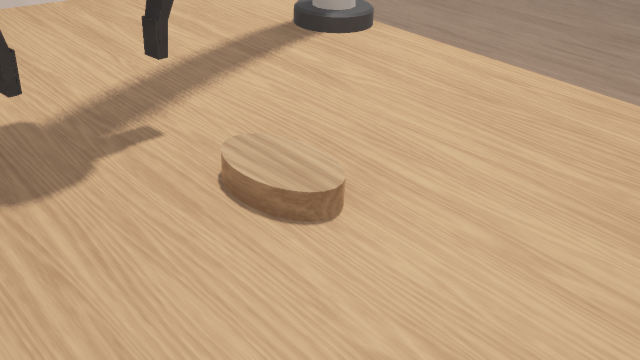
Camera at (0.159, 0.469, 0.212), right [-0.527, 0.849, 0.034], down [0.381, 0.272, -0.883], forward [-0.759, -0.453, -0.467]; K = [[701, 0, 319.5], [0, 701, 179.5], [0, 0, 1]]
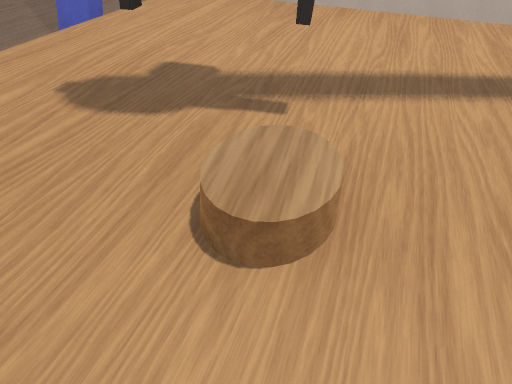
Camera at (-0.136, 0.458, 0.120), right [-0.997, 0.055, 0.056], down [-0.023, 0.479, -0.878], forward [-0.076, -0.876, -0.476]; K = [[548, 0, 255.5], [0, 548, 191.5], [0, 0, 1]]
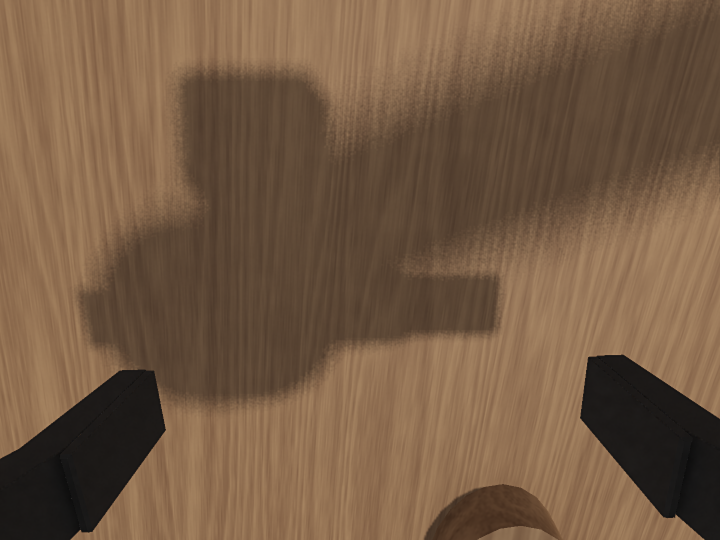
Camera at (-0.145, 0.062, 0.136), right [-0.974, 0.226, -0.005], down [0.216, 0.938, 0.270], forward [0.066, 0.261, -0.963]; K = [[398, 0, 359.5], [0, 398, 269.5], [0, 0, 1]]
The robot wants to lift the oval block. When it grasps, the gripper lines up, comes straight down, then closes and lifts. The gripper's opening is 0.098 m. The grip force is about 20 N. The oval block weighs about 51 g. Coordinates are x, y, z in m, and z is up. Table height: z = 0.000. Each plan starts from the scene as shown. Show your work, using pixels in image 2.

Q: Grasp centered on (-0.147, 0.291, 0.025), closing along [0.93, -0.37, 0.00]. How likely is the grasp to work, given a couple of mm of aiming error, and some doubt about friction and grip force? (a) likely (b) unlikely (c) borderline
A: Open fingertips: (122, 177) and (386, 234)
Their height above the table: 0.025 m
Way in: clear.
Between the pads: nothing. They close 0.005 m short of it.
Answer: b

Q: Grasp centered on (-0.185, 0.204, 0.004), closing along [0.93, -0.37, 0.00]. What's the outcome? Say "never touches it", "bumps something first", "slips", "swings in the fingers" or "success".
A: Open fingertips: (221, 138) and (407, 173)
Their height above the table: 0.004 m
Way in: clear.
The fingers overlap it by 0.015 m from their tips.
They meet a corner or a slope.
That's too steep for friction to hold.
Answer: slips

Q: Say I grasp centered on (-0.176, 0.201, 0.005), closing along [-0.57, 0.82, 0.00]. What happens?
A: Open fingertips: (236, 120) and (363, 188)
Their height above the table: 0.005 m
Way in: clear.
The fingers overlap it by 0.015 m from their tips.
They only catch its edge, so the first finger pushes it aside.
Answer: A finger catches its edge, and pushes it aside.

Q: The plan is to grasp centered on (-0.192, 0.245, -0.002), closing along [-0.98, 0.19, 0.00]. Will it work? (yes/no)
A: Open fingertips: (231, 192) and (448, 217)
Their height above the table: -0.002 m
Way in: a finger hits the oval block at (235, 144).
Answer: no

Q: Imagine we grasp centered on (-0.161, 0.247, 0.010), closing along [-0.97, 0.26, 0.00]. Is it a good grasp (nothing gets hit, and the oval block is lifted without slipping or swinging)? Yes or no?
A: Open fingertips: (163, 167) and (383, 200)
Their height above the table: 0.010 m
Way in: clear.
The fingers overlap it by 0.010 m from their tips.
Width at the pads: 0.058 m
Once gripped, the pads press on it head-on.
Weight: about 51 g
Center of mass: (272, 185), 0.002 m horizontally from the middle of where it's gripped
The pads can hold that.
Answer: Yes
